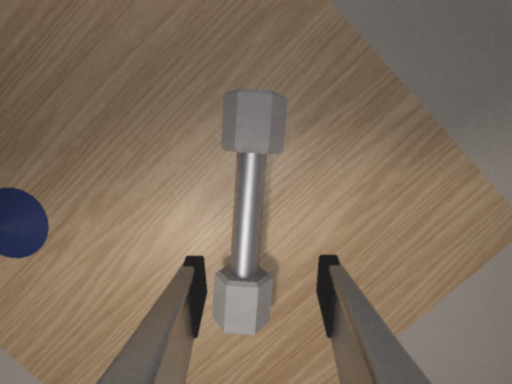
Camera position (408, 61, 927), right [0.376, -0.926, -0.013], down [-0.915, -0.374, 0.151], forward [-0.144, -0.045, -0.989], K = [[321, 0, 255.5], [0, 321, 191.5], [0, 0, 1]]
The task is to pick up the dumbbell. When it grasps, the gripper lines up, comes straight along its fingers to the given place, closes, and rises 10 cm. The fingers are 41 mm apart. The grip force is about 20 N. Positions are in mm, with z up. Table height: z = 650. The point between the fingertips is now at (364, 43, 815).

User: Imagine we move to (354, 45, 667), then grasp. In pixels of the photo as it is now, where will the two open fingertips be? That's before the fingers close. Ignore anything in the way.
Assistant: (228, 211) and (277, 211)

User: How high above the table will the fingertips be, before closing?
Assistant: 17 mm

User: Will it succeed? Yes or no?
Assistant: Yes

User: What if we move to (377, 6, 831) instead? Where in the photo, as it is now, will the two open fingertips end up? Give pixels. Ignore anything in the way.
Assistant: (317, 302) and (447, 301)

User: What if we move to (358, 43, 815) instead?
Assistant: (199, 289) and (310, 289)
